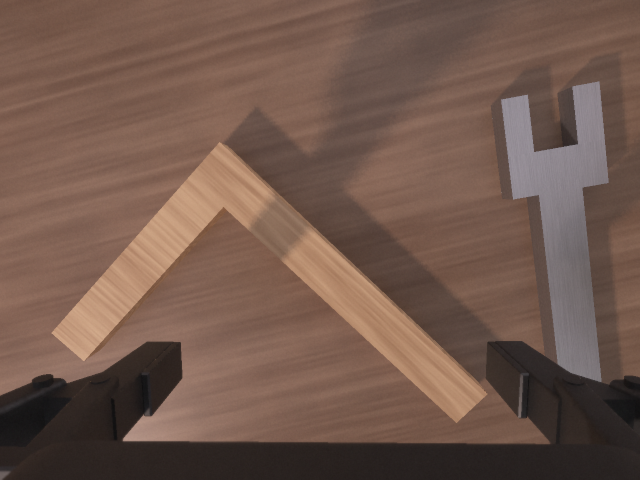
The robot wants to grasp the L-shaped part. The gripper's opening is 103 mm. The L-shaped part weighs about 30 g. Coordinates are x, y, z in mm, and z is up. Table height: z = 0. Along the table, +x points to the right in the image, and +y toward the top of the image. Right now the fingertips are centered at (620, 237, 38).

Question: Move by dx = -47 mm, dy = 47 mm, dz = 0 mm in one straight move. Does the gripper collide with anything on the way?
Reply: No.

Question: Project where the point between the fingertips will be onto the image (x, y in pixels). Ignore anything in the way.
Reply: (189, 221)

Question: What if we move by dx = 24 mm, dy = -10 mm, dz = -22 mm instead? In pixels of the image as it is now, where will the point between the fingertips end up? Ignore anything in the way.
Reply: (391, 361)

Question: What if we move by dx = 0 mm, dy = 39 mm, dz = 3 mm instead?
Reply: (332, 247)

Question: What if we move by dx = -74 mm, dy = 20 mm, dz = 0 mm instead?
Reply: (112, 300)
